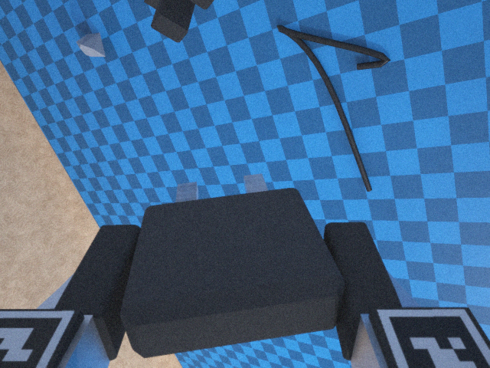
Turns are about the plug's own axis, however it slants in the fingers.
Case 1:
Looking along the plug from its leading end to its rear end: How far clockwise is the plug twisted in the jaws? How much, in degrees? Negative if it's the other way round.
3.1
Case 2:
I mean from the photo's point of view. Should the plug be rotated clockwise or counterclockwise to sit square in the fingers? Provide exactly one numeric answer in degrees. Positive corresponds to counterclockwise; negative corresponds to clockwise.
-3.1
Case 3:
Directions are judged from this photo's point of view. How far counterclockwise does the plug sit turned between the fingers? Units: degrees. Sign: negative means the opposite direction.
3.1
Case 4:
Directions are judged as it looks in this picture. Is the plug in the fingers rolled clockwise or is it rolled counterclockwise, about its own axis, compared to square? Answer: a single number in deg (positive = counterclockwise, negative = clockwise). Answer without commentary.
3.1
